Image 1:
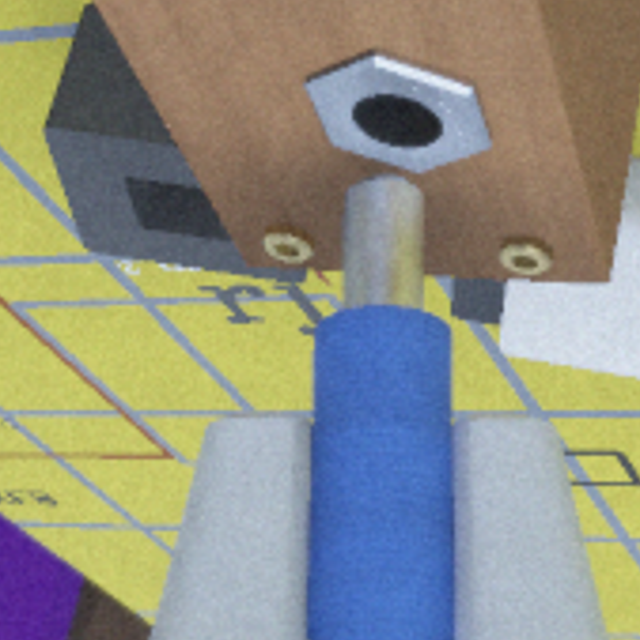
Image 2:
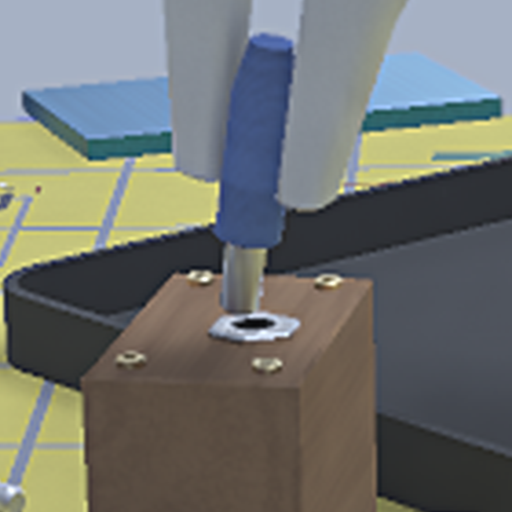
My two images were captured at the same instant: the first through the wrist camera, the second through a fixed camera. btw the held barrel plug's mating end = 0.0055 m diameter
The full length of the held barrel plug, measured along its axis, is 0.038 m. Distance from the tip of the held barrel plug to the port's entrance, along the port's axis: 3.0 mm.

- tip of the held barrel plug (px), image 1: (384, 188)
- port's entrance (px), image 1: (397, 121)
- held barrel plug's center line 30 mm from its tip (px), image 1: (380, 613)
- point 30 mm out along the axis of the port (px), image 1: (302, 532)
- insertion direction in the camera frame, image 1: [0.17, -0.88, 0.44]
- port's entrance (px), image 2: (253, 324)
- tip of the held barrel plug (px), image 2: (238, 310)
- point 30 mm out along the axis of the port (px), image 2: (247, 108)
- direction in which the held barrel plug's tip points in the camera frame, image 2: [-0.13, 0.86, 0.50]
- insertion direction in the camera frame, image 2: [0.02, 0.92, 0.40]
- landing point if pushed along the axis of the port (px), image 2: (239, 331)
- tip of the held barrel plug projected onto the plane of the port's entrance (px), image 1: (392, 152)

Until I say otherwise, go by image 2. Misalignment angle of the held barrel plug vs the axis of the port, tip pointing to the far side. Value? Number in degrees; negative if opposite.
7

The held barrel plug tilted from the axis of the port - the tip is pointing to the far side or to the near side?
far side

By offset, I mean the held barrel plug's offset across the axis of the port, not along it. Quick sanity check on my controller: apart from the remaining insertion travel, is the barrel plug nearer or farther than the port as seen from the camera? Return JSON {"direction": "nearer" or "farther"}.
{"direction": "nearer"}

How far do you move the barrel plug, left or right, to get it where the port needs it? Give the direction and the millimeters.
2.1 mm right

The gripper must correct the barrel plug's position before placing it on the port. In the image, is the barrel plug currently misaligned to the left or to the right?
To the left

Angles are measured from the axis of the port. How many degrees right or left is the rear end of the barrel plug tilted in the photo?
8° right.

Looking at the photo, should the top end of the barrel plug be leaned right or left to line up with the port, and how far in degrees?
Left, 8°
